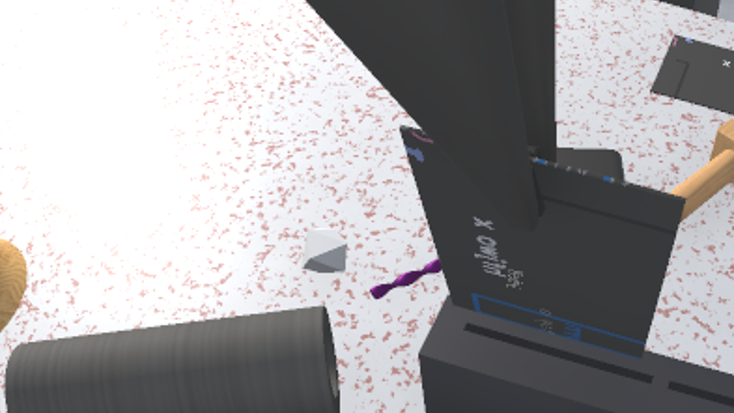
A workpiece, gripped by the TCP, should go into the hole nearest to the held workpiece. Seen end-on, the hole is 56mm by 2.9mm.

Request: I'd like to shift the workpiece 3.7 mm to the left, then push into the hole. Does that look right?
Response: Not yet. That move goes the wrong way. Swing the workpiece's back end 3° to the right and 16° further from the camera, pivoting on its tip. Move the workpiece 3.7 mm to the right. Then slide it straight in.
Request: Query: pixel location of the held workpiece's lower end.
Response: (546, 331)
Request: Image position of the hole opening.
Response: (557, 353)
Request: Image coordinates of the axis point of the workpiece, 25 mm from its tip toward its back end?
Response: (544, 295)
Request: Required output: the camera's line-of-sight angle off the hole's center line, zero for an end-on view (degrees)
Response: 35
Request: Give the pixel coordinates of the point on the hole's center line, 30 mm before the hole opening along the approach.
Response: (565, 285)
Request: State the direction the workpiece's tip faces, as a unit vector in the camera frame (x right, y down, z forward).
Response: [0.03, 0.40, 0.92]
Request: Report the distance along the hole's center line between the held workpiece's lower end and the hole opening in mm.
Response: 10.7 mm
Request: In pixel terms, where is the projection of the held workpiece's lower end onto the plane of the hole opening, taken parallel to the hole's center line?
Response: (544, 353)
